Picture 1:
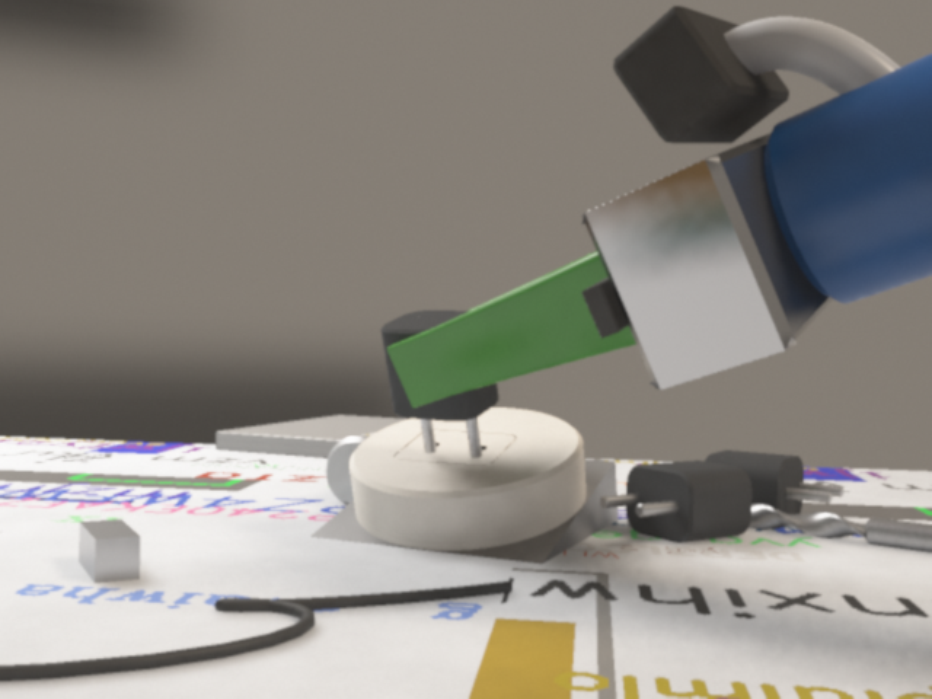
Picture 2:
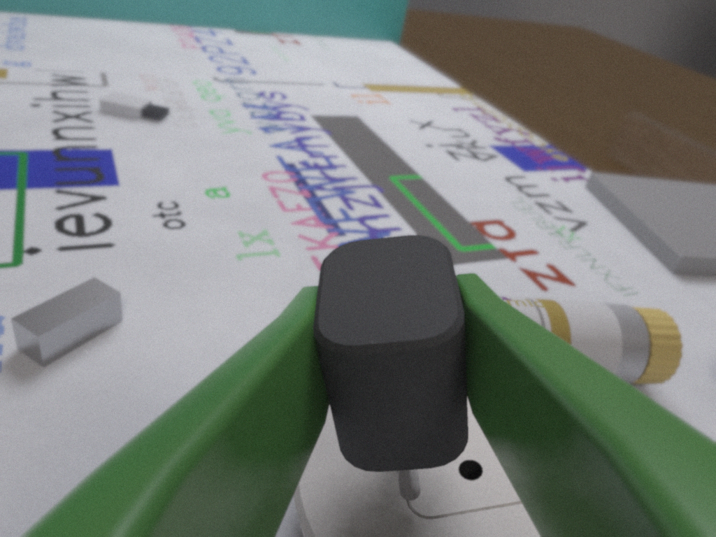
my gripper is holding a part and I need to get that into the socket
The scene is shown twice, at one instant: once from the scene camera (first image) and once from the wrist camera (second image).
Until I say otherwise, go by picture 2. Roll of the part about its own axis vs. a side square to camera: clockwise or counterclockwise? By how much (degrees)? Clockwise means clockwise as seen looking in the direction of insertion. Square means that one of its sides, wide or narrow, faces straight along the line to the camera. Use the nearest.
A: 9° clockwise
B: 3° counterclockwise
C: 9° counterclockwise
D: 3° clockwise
D
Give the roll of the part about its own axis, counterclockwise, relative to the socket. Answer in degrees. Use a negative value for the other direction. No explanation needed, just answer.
-7
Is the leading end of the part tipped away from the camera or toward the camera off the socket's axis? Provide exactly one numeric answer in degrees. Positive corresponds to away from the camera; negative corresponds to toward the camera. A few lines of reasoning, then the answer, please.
If it were straight, the part would be seen about 36° from end-on
It's seen about 38° from end-on
Its rear end leans 38 - 36 = 2° away from the camera, so its leading end points toward the camera
Final answer: -2
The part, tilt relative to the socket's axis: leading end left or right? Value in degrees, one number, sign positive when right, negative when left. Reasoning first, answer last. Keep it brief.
Leading end at [407, 456]
30 mm back along its center line: [395, 360]
If it were straight, that would be at [398, 364]
The difference has a component of 3.3 px left
At about 4.98 px/mm, that's 3.3 / 4.98 = 0.7 mm
Its rear end leans asin(0.7 / 30) = 1° that way, so its leading end points right
Final answer: 1
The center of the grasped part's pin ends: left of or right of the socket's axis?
Left
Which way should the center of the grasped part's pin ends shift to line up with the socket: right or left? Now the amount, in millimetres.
Right, 12.4 mm
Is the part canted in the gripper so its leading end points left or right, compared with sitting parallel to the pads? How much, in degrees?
Right, 1°
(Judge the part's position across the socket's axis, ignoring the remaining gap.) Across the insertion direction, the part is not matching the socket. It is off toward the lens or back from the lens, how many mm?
Toward the lens, 7.6 mm.
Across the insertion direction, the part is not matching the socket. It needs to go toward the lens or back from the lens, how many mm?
Back from the lens, 7.6 mm.
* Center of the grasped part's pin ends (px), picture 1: [453, 454]
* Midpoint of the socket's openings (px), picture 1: [455, 446]
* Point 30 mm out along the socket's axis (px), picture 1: [448, 368]
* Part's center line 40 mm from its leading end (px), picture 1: [437, 345]
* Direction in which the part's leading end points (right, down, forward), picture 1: [0.13, 0.95, 0.27]
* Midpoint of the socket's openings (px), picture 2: [459, 436]
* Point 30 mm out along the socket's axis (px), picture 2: [458, 345]
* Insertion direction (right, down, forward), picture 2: [0.11, 0.81, 0.58]
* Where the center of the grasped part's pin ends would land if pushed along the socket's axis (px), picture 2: [408, 464]
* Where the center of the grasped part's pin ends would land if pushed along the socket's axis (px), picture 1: [454, 461]
